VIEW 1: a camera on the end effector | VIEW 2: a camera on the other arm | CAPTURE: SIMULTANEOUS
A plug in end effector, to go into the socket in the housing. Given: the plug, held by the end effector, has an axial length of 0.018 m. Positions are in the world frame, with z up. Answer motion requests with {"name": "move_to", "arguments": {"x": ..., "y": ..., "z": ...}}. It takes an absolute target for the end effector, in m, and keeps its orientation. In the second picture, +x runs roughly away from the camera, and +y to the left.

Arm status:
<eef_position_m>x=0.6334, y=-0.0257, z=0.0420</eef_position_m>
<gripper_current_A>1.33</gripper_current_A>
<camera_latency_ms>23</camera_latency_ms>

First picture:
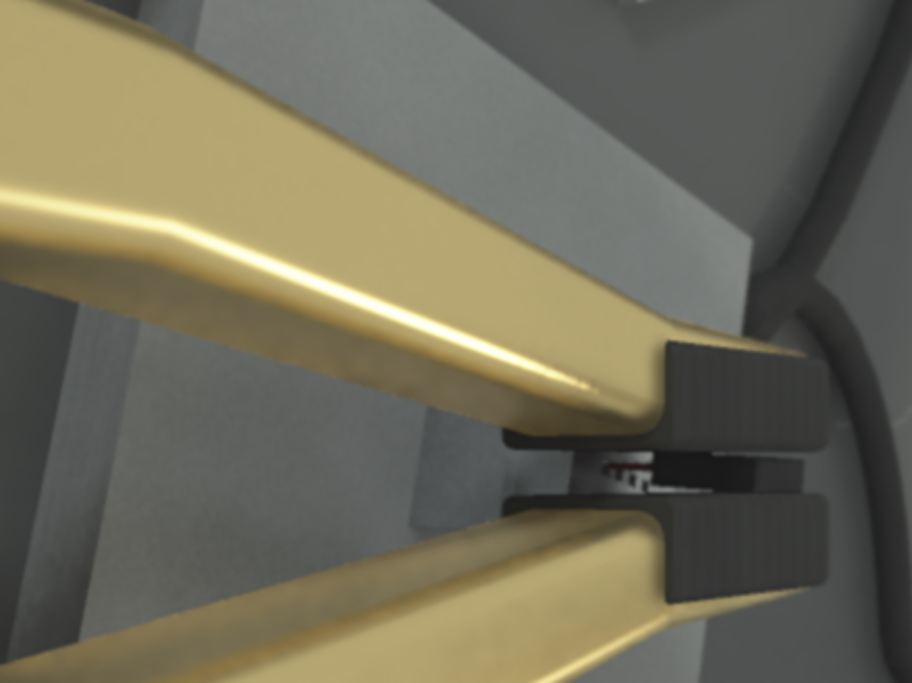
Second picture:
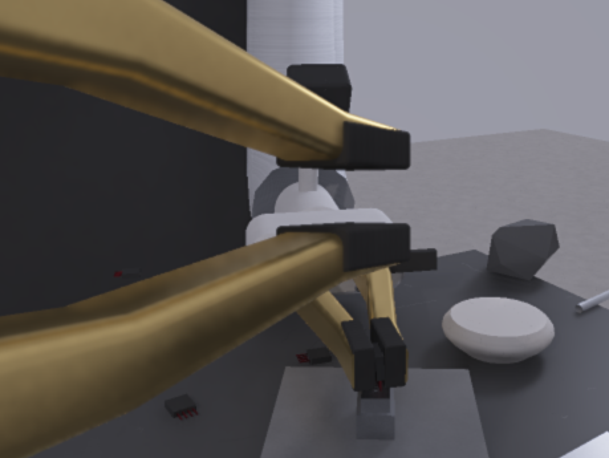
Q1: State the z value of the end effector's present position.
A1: 0.0420 m
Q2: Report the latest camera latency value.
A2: 23 ms
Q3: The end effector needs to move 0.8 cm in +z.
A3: {"name": "move_to", "arguments": {"x": 0.6334, "y": -0.0257, "z": 0.0500}}
